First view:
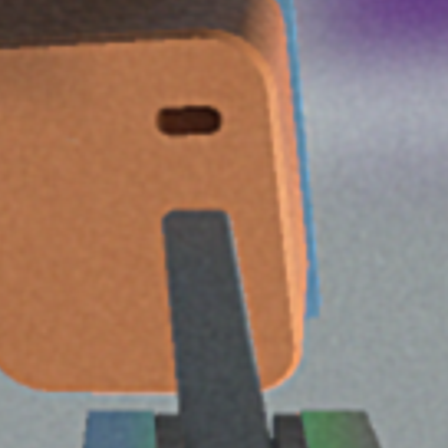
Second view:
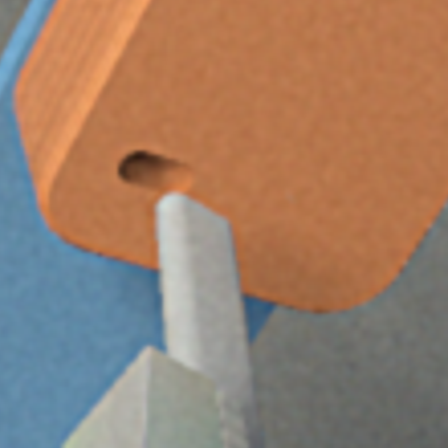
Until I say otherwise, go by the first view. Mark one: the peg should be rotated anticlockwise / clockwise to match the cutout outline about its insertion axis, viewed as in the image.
anticlockwise
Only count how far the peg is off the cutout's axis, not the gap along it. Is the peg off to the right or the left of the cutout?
It's off to the right.
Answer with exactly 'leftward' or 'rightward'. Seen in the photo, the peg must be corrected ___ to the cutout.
leftward
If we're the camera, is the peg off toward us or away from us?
away from us
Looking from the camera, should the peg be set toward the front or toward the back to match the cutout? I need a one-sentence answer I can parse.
It should be set toward the front.
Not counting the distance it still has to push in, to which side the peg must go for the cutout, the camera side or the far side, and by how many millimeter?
To the camera side, 3.5 mm.
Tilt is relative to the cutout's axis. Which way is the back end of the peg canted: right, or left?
It's canted right.
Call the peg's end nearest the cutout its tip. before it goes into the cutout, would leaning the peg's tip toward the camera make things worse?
no
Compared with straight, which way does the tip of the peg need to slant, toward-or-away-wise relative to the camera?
Toward the camera
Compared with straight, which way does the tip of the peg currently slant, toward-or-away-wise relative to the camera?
Away from the camera
